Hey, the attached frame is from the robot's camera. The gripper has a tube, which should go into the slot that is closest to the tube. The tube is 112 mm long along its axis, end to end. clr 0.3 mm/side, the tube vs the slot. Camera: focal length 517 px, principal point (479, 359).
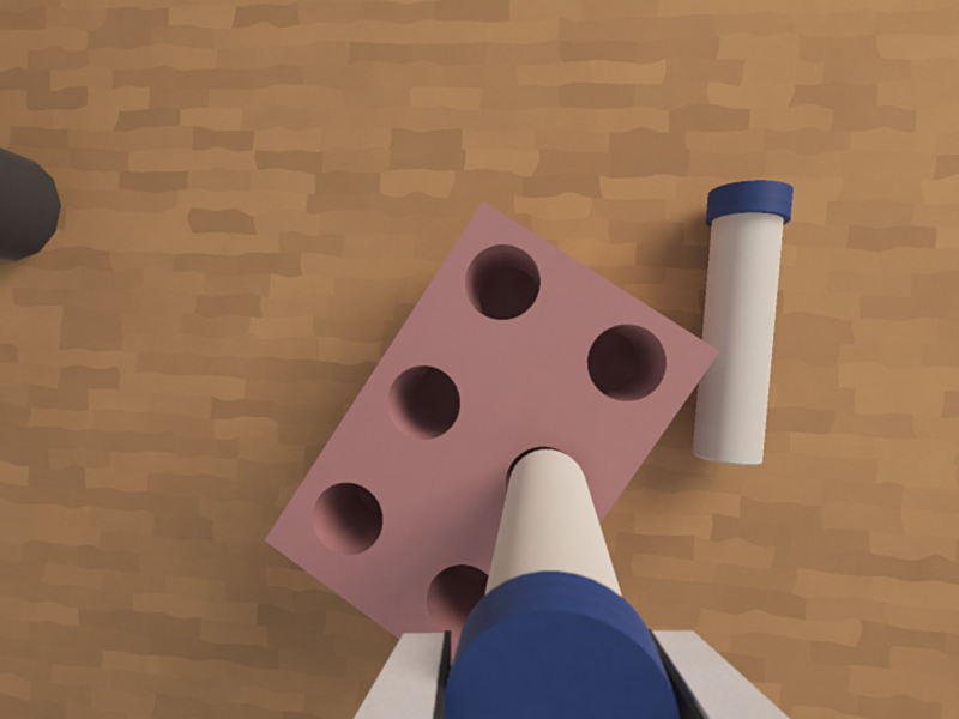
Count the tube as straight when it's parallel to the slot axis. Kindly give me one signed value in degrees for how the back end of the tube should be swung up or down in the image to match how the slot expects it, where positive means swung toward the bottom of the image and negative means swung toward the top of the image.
-2°
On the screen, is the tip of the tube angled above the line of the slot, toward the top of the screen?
Yes
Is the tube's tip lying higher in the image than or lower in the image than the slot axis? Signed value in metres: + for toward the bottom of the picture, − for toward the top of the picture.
0.0001
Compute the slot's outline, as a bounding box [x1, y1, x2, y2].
[505, 446, 582, 522]
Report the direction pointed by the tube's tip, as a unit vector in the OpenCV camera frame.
[0.12, -0.04, 0.99]
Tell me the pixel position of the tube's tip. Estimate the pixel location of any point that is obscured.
(547, 486)
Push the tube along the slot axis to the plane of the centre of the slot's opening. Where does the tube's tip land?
(547, 484)
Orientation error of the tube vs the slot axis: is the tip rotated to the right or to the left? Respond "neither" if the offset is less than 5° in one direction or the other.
neither
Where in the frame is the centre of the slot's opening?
(543, 484)
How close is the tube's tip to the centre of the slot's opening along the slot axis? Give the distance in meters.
Hard to tell from nearly end-on: roughly 0.0000 to 0.0070 m. A side view would help.
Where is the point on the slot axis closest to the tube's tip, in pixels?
(543, 486)
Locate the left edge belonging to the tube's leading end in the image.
(513, 485)
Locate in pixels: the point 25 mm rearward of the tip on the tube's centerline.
(548, 510)
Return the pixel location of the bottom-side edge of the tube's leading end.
(547, 520)
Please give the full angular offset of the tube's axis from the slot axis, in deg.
2
